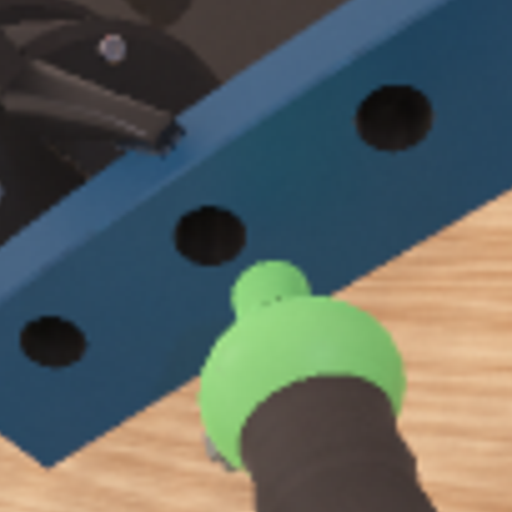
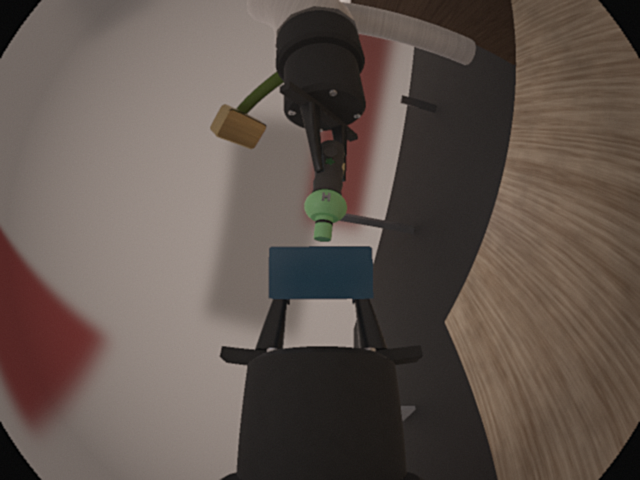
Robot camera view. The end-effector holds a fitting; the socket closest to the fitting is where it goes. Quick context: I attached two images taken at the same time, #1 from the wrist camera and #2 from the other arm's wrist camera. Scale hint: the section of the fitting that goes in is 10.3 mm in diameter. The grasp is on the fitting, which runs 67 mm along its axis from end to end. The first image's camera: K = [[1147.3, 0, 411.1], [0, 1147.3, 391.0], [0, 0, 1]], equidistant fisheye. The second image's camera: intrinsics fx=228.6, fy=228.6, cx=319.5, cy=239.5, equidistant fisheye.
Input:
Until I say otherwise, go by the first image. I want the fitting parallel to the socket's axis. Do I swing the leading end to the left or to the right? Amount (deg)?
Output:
10° right
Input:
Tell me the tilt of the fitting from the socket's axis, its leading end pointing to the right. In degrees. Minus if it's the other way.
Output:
-10
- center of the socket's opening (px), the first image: (209, 236)
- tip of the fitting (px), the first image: (268, 290)
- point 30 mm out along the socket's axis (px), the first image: (206, 382)
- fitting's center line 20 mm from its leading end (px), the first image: (302, 390)
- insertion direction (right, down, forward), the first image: [-0.12, -0.69, 0.71]
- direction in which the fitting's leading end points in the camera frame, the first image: [-0.29, -0.67, 0.69]
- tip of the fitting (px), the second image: (322, 239)
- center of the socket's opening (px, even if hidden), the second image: (312, 259)
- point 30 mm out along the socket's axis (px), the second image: (312, 205)
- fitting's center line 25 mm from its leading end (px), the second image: (326, 200)
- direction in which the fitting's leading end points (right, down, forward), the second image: [-0.10, 0.95, -0.30]
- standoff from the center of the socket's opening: 11.8 mm
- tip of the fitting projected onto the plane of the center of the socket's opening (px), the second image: (322, 260)
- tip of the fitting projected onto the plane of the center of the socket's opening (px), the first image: (267, 239)
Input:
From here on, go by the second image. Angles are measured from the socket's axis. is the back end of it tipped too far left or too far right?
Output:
right
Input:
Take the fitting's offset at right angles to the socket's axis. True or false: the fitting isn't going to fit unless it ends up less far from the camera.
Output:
True
